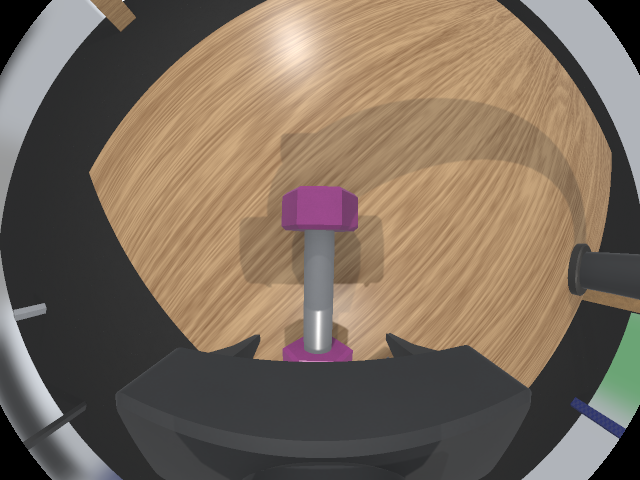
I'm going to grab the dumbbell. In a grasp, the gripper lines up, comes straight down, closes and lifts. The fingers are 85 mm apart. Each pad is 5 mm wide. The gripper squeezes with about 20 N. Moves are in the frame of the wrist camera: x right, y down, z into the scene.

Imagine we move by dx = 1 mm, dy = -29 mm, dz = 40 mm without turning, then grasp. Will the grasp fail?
No.

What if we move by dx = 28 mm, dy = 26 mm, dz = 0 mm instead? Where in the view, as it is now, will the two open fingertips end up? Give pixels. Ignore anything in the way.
[301, 371] and [417, 363]

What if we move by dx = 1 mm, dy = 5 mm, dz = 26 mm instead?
[270, 330] and [378, 329]

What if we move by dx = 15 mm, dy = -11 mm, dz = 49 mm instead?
[290, 303] and [387, 301]

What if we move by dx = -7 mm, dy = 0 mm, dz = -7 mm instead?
[247, 340] and [378, 341]

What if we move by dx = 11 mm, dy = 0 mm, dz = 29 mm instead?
[282, 323] and [388, 320]

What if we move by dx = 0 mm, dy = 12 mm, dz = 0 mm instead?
[261, 352] and [384, 351]

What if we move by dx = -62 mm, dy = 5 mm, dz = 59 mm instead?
[216, 311] and [301, 316]
